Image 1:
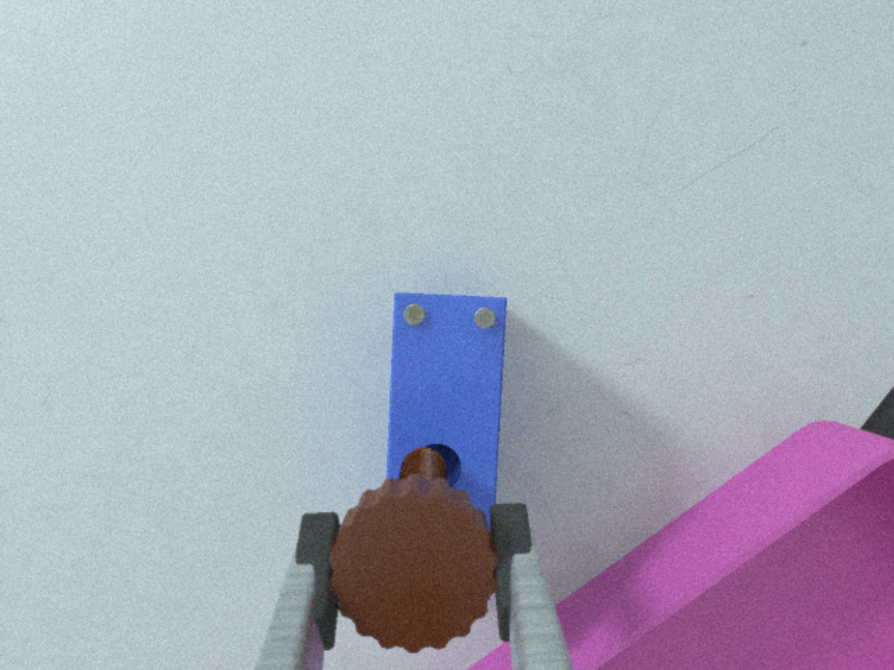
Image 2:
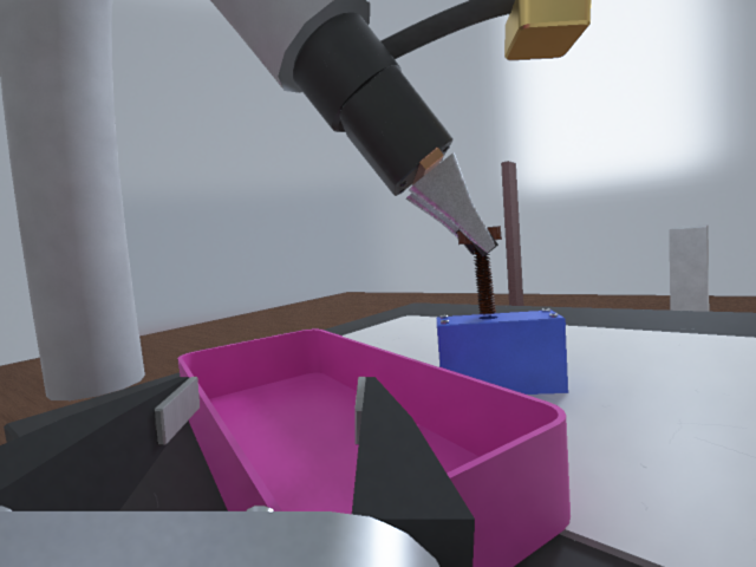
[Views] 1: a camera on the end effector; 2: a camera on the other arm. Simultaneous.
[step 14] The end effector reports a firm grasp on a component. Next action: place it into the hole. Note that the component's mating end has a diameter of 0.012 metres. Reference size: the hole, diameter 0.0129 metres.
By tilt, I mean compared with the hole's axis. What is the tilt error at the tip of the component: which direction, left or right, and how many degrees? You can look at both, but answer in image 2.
Right, 2°
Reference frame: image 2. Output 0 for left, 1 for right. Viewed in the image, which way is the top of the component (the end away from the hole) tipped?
0
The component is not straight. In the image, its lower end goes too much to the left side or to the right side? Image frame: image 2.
right
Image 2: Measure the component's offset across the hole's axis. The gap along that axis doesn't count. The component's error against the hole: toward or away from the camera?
Away
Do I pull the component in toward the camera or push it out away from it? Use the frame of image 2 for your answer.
Pull it in toward the camera, 3.4 mm.
